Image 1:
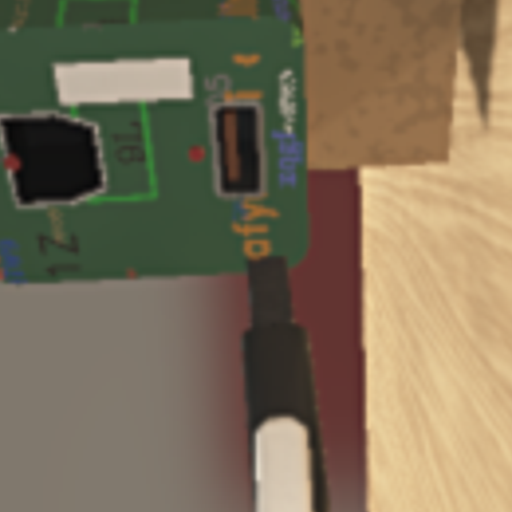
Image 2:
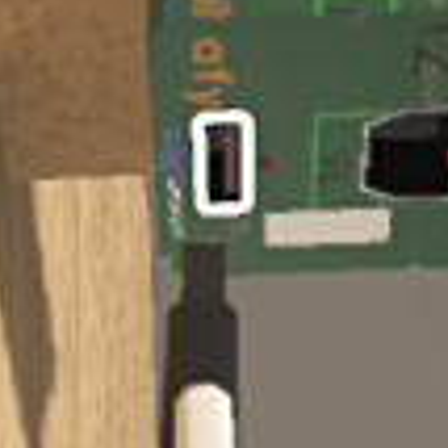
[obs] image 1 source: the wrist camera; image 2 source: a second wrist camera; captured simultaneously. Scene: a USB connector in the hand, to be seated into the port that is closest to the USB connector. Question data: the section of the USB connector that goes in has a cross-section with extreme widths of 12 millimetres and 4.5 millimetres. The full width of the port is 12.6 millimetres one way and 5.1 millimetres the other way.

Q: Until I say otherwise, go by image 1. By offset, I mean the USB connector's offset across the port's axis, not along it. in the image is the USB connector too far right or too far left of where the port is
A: too far right

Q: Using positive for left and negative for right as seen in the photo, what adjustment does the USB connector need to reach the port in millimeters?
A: +2.8 mm

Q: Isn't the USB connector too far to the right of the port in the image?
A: Yes

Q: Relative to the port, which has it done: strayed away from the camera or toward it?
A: away

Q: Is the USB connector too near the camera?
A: No

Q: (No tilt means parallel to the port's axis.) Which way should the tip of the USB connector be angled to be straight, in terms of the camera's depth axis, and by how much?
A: Away from the camera, 3°

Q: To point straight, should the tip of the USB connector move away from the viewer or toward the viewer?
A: away
